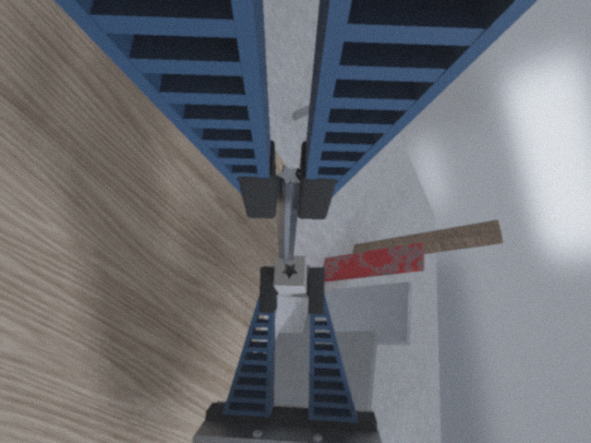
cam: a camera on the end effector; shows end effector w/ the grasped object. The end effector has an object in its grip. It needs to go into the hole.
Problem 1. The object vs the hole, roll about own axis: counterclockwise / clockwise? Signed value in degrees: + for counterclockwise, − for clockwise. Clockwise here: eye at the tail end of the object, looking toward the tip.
-10
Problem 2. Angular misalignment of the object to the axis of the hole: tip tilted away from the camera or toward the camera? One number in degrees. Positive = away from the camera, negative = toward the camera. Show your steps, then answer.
If it were straight, the object would be seen about 18° from end-on
It's seen about 16° from end-on
Its tail end leans 18 - 16 = 2° toward the camera, so its tip points away from the camera
Final answer: +2
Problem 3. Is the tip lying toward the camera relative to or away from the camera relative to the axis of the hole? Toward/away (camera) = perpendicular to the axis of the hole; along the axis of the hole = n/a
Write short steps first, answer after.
Tip at [286, 257], hole at [289, 270]
Gap along the axis ≈ 18.6 mm
Pushed straight in, it lands at [289, 266]
Its miss has a component of 3.9 px away from the camera
Scale that way ≈ 1.7 px/mm
Offset = 3.9 / 1.7 = 2.3 mm
Final answer: away
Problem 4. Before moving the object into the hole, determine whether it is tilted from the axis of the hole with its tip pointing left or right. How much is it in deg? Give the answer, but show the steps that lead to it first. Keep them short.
Tip at [286, 257]
50 mm back along its center line: [287, 220]
If it were straight, that would be at [273, 219]
The difference has a component of 13.0 px right
At about 2.61 px/mm, that's 13.0 / 2.61 = 5.0 mm
Its tail end leans asin(5.0 / 50) = 6° that way, so its tip points left
Final answer: left, 6 degrees
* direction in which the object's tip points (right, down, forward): [-0.03, 0.38, 0.92]
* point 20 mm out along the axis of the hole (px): [286, 260]
